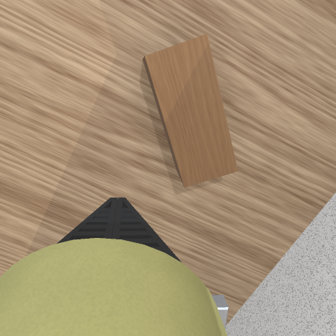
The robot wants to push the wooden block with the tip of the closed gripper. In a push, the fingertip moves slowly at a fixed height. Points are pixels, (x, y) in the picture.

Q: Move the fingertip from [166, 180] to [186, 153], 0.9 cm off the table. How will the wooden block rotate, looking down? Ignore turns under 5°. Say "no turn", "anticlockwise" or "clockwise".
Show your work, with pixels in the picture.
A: In the picture, it goes mostly up.
The center of mass is at [189, 114].
The push's line passes right of the center of mass.
Pushing up, right of the center of mass, turns it counterclockwise.
Answer: anticlockwise
